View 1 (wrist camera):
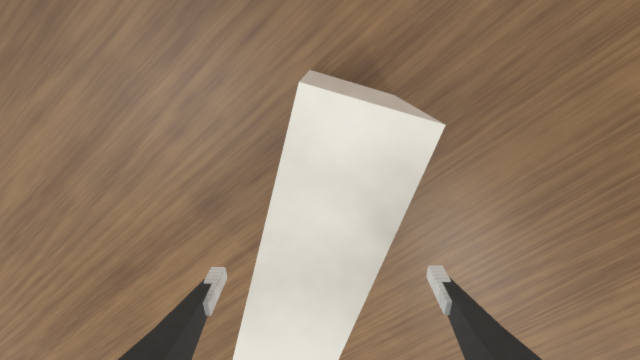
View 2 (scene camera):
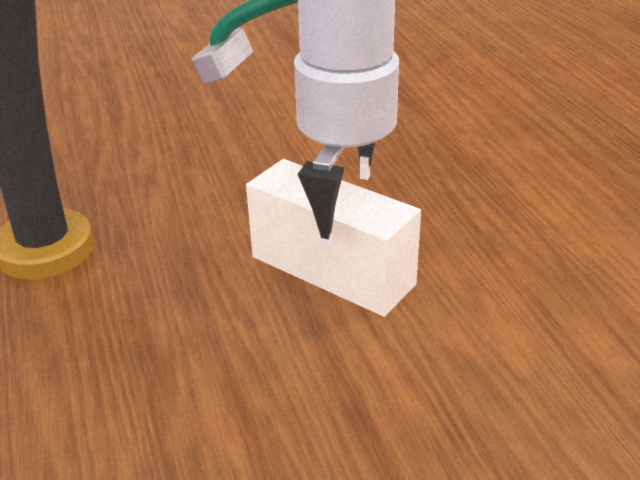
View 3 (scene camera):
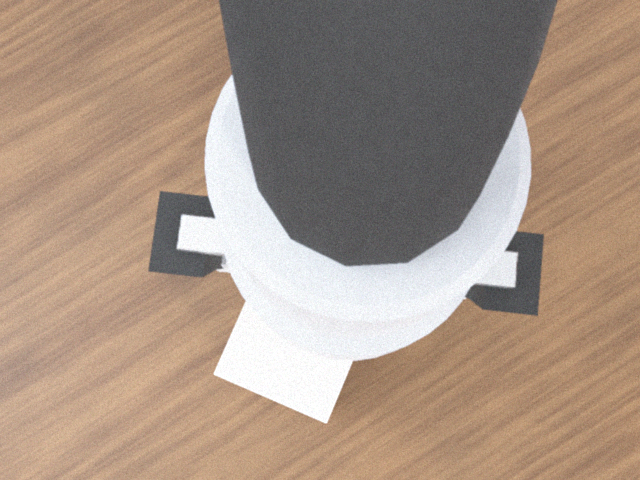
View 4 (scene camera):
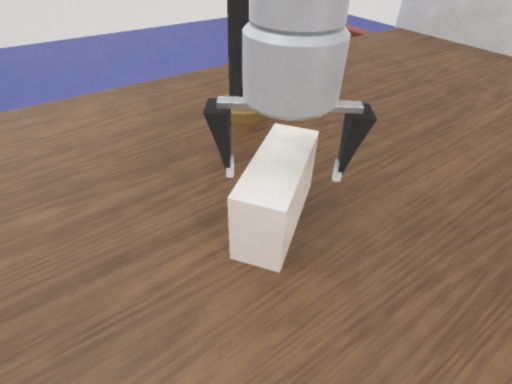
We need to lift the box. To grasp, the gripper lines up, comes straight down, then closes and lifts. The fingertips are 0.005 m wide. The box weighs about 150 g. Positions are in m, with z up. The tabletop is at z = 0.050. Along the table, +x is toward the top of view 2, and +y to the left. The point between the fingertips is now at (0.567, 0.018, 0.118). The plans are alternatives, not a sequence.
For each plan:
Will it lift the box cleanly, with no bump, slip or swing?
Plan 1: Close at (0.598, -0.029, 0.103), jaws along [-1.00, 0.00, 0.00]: No
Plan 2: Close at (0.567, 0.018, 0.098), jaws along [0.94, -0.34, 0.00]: Yes
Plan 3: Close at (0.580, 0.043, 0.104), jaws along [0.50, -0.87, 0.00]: Yes
